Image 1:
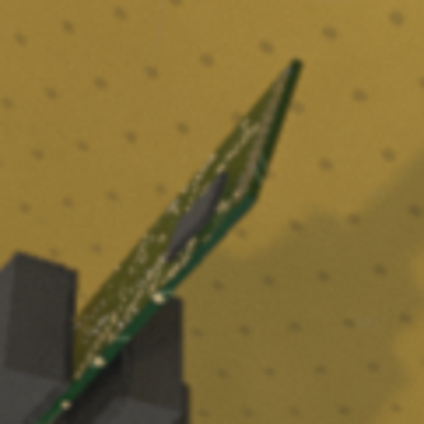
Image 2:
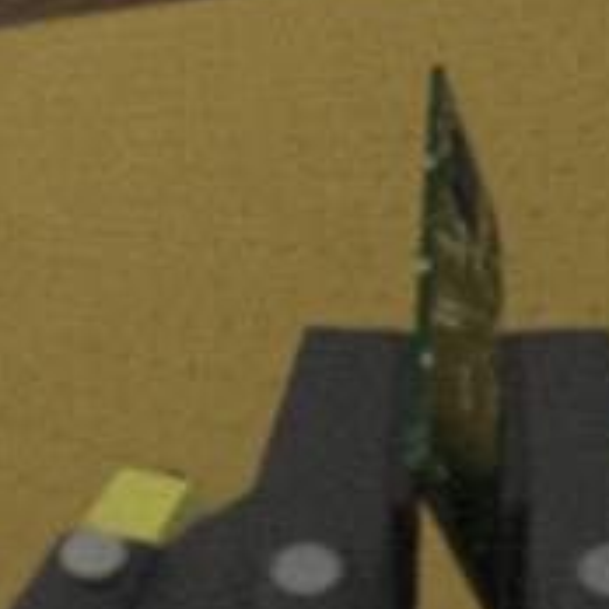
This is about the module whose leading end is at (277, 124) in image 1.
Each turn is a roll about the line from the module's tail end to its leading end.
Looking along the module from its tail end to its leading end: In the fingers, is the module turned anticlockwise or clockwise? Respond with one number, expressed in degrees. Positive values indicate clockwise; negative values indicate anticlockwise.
-17.4
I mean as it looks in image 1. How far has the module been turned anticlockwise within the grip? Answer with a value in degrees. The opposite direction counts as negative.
-17.4
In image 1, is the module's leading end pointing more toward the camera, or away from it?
toward
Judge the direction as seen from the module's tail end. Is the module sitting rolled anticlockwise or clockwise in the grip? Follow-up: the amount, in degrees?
anticlockwise, 17.4 deg
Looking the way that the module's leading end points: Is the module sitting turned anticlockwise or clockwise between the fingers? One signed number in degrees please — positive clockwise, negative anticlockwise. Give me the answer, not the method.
-17.4
